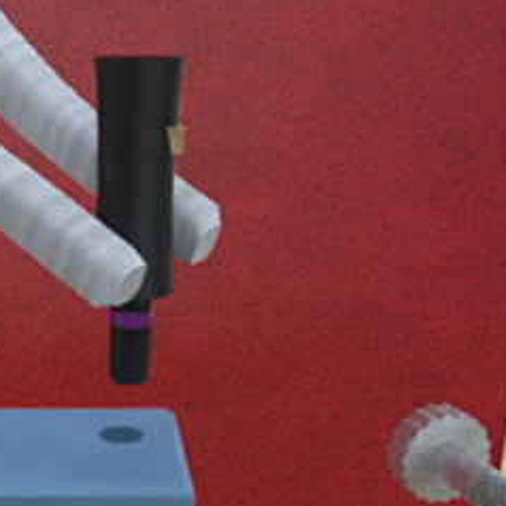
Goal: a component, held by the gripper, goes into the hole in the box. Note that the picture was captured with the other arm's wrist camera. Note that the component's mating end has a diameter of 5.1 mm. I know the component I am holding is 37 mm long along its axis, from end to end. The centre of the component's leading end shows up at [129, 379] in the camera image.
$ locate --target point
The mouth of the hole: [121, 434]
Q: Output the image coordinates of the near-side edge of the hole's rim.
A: [120, 443]
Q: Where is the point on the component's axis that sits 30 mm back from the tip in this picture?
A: [137, 121]
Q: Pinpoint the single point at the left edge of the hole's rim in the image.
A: [98, 434]
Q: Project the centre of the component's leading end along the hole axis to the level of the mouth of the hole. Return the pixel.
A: [127, 435]
